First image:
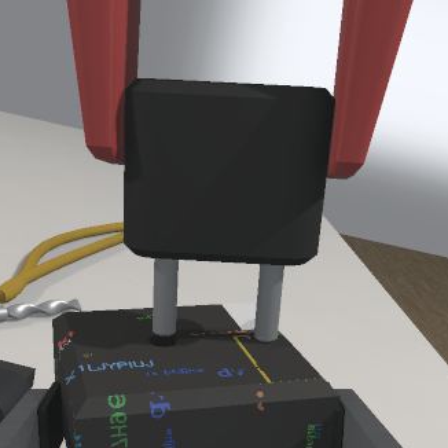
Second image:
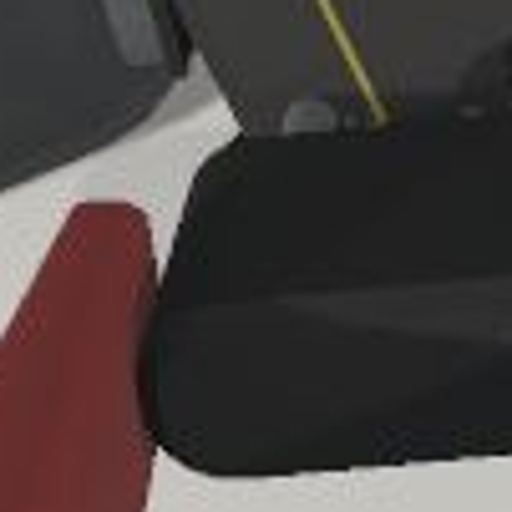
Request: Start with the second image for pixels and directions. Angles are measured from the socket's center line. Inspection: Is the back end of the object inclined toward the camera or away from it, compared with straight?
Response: The back end is inclined 2.4° away from the camera.
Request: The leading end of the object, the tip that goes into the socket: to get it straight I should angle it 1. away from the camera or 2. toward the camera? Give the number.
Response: 1
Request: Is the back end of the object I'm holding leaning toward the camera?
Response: No.
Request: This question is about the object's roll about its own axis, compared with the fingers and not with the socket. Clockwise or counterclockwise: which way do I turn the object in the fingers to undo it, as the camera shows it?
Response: clockwise
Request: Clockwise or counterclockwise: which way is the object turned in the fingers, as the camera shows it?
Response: counterclockwise
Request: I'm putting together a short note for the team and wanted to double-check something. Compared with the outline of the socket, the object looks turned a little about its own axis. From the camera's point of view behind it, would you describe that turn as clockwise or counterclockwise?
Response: Clockwise
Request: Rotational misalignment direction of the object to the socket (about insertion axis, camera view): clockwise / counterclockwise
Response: clockwise
